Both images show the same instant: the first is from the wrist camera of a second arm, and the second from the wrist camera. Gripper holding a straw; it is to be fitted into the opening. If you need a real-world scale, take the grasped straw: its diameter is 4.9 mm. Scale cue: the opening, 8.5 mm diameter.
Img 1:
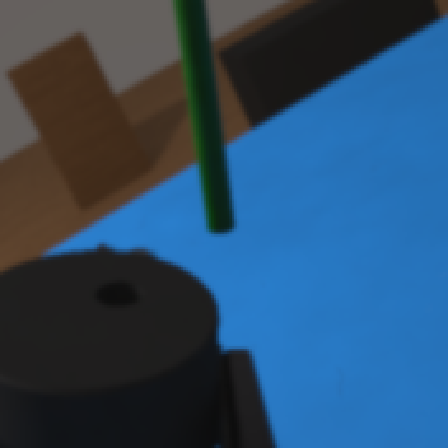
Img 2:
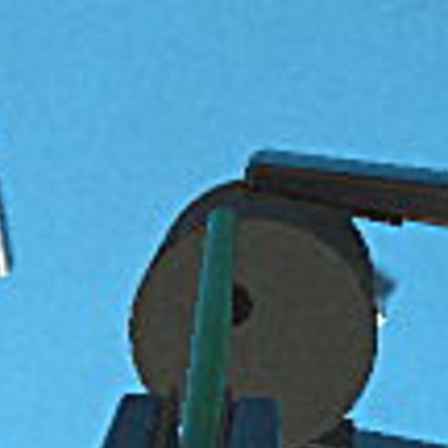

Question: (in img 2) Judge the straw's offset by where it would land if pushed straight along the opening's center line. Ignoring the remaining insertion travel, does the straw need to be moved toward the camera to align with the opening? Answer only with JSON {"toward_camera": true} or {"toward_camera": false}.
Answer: {"toward_camera": false}
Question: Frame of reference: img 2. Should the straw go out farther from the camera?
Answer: Yes
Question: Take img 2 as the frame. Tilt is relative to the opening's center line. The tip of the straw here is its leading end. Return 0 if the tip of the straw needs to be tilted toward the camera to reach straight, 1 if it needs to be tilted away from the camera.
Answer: 1
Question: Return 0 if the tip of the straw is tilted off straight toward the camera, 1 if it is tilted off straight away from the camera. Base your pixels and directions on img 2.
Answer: 0
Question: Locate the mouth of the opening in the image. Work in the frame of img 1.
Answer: [119, 293]
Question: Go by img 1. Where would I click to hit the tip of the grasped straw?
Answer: [221, 226]
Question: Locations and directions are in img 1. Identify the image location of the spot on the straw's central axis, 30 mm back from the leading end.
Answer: [197, 60]
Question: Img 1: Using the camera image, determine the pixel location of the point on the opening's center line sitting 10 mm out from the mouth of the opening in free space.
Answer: [116, 242]
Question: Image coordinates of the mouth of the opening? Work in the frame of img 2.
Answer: [228, 305]
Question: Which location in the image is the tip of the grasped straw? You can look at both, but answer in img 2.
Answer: [223, 221]
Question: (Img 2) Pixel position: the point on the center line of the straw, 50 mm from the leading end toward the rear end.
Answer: [209, 363]
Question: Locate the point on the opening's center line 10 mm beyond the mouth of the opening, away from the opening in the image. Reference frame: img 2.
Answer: [223, 322]
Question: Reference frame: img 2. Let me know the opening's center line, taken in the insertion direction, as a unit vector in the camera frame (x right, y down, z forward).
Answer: [0.04, -0.19, 0.98]
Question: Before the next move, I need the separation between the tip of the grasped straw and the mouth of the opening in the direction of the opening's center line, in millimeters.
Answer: 11.4 mm
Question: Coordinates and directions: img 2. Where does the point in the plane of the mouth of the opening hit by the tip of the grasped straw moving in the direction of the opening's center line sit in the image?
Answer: [229, 205]
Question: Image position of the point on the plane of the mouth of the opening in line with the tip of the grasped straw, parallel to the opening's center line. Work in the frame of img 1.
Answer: [220, 284]
